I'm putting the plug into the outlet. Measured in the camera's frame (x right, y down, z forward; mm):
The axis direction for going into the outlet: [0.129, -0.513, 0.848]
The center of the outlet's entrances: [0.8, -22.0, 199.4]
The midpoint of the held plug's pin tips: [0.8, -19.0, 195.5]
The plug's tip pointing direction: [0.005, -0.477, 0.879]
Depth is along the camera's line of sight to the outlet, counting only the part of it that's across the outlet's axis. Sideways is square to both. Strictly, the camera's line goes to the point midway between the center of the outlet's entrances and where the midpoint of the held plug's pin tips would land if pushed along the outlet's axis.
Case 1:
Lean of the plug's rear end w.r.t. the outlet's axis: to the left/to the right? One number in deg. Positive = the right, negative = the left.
6
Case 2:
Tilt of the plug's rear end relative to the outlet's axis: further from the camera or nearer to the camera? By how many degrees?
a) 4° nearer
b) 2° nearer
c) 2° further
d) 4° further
a
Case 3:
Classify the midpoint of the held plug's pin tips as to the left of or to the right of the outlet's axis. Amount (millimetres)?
right, 0.8 mm
